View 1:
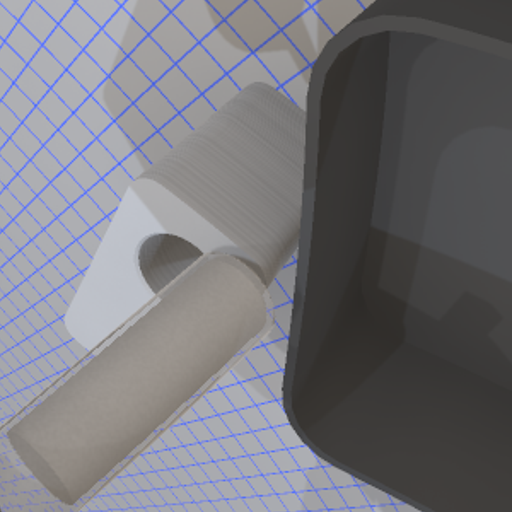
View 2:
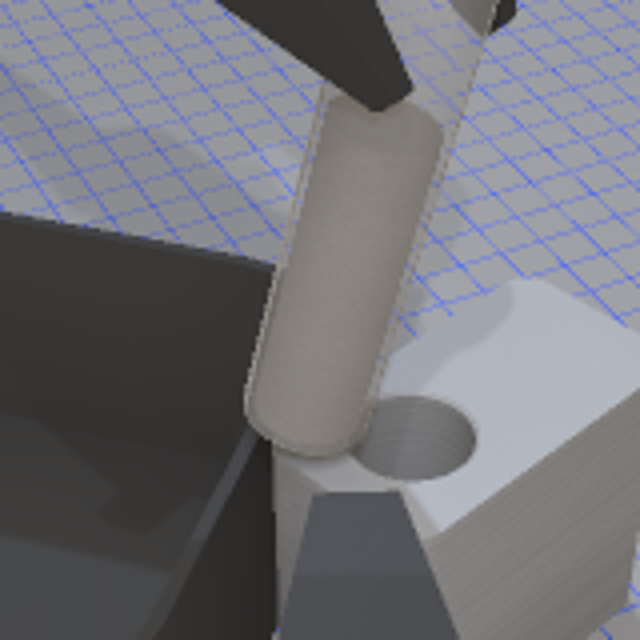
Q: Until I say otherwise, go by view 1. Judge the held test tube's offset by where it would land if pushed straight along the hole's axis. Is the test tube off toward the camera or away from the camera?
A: toward the camera
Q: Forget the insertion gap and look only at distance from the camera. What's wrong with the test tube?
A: Too close to the camera.
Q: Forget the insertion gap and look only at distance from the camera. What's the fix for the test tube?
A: Move it away from the camera.
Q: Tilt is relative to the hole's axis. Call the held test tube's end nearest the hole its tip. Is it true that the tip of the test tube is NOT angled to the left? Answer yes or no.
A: yes
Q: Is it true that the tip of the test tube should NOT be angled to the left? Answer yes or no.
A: no
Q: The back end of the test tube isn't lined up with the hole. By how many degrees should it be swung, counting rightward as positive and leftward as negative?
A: +6°
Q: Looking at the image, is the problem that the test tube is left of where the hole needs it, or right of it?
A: It's right of it.
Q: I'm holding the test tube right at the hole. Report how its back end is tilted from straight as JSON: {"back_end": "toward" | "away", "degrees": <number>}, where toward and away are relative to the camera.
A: {"back_end": "away", "degrees": 12}
